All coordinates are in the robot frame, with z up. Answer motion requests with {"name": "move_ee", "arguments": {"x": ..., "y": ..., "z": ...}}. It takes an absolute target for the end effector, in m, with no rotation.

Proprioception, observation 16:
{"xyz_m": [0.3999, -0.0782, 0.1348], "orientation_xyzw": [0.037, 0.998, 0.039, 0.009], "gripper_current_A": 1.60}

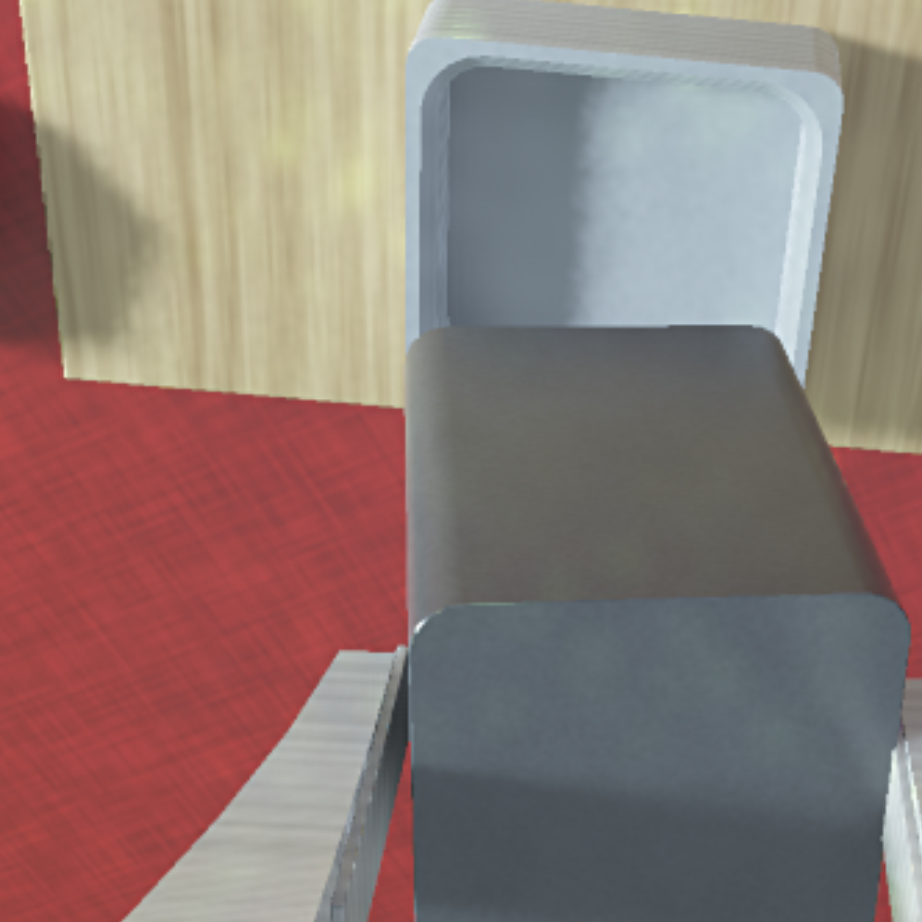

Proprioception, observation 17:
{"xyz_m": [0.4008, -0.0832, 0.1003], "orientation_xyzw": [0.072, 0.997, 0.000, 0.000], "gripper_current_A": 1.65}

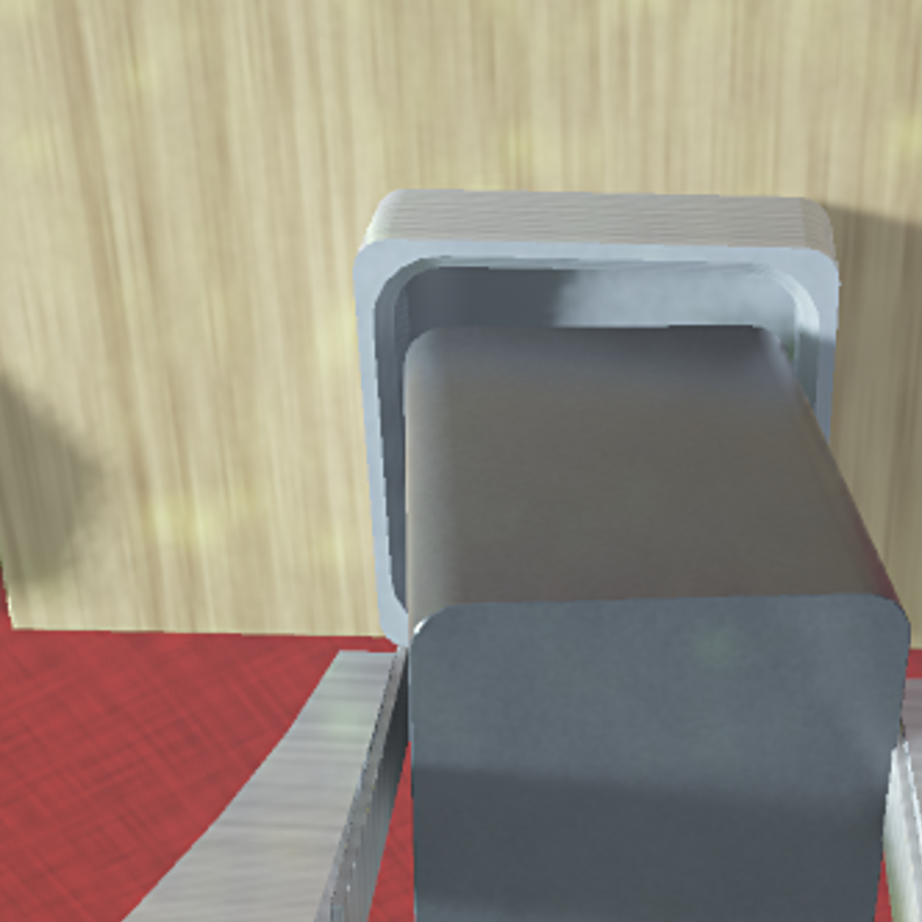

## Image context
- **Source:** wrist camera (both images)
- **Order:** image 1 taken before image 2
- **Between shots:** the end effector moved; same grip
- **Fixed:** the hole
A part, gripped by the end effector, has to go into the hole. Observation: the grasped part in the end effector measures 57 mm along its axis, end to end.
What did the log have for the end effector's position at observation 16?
[0.3999, -0.0782, 0.1348]

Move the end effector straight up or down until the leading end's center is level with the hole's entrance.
{"name": "move_ee", "arguments": {"x": 0.4008, "y": -0.0832, "z": 0.0967}}
